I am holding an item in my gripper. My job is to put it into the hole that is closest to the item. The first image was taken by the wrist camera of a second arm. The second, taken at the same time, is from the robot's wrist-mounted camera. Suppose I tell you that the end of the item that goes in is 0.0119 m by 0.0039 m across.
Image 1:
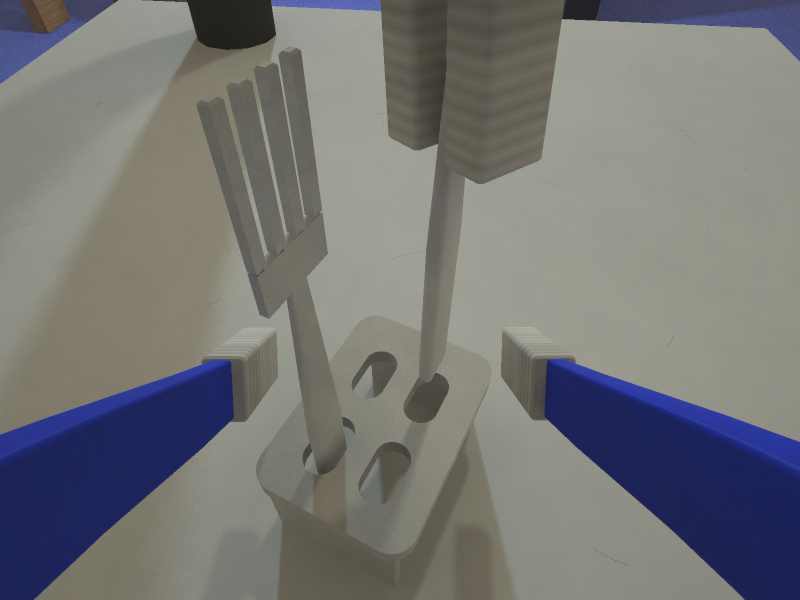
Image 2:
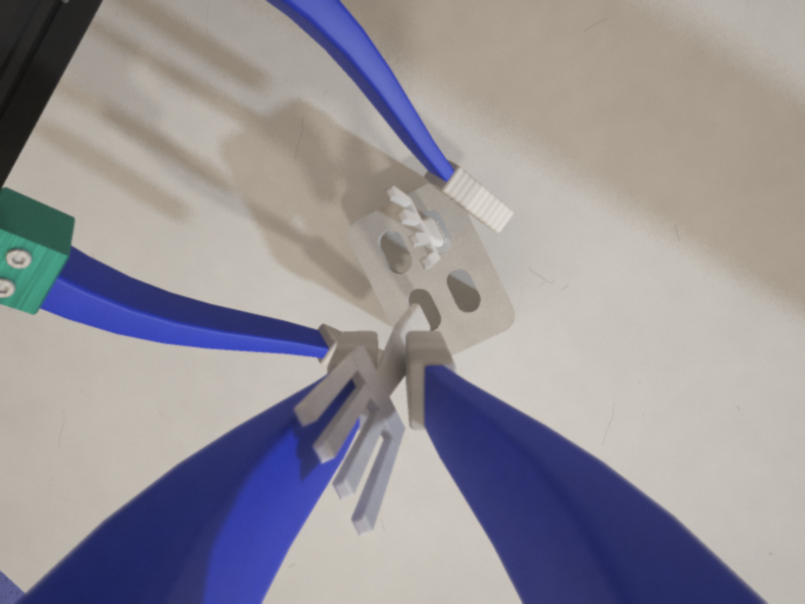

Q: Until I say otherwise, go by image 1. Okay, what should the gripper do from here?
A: It's lined up and straight, so push it straight in.

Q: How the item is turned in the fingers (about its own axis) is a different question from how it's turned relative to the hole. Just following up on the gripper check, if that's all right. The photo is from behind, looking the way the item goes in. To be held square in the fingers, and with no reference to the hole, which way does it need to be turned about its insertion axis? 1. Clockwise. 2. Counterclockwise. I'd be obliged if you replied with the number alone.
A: 1

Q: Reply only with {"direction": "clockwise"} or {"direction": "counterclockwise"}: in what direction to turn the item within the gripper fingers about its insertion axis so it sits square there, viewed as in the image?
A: {"direction": "clockwise"}

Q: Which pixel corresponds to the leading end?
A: (431, 371)

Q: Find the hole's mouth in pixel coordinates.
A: (426, 396)

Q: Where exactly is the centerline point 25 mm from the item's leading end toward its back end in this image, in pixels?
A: (436, 312)

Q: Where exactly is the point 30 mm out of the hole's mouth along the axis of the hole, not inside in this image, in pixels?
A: (432, 332)

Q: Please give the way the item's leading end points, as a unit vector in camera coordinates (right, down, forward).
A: [-0.01, 0.67, 0.74]

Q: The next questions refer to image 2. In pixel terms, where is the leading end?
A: (421, 316)

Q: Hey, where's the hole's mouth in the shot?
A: (424, 310)

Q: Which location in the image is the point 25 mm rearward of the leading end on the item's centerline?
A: (414, 327)

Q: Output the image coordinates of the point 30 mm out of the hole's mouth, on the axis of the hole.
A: (417, 321)

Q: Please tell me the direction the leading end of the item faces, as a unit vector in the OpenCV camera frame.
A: [0.12, -0.12, 0.99]

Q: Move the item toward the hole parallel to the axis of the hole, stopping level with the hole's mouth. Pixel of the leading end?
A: (423, 311)

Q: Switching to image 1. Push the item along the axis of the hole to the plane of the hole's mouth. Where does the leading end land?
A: (428, 396)

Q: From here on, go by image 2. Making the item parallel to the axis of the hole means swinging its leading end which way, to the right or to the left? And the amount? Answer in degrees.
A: 0°

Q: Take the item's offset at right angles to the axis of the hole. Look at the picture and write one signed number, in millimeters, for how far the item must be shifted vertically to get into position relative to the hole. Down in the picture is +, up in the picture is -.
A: -0.7 mm

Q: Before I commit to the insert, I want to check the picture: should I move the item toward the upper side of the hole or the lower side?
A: Move it toward the upper side in the picture.
